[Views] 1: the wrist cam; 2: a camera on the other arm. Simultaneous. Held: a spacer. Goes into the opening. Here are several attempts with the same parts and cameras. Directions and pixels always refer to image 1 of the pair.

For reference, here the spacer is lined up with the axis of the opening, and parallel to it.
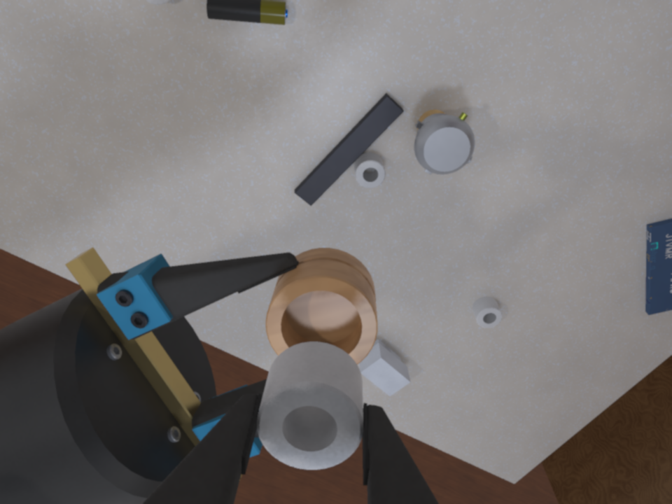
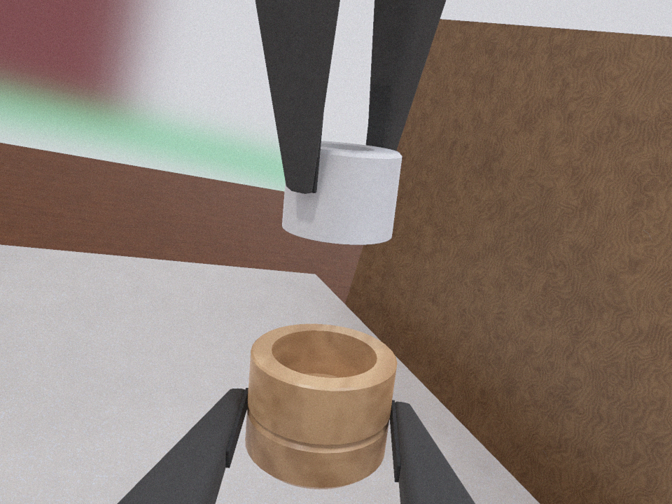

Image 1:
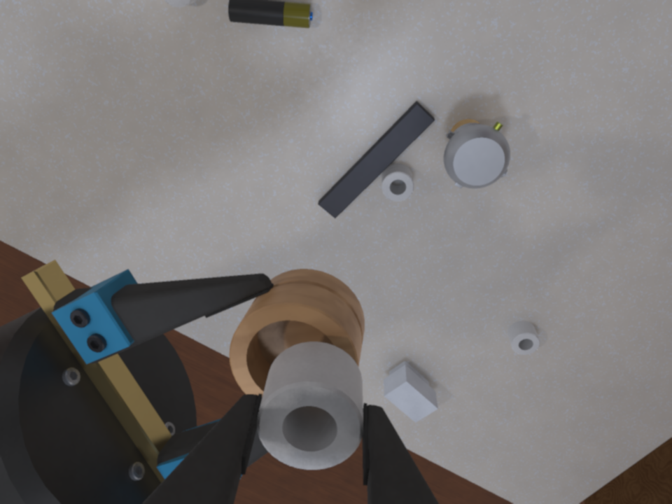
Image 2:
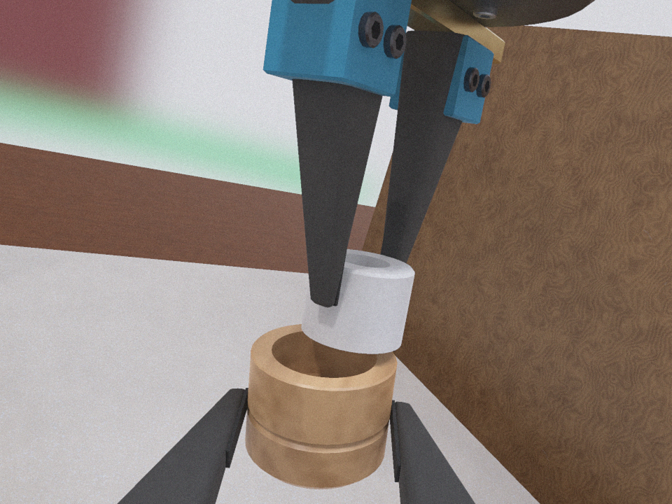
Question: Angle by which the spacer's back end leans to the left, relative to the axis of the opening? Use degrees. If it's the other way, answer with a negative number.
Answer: -5.2
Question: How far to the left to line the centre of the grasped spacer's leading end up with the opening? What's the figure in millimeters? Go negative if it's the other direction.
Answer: +7
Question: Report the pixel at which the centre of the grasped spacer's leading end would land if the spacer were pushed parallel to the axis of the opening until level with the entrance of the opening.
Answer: (317, 375)
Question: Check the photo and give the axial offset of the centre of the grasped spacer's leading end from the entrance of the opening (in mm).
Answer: 3 mm
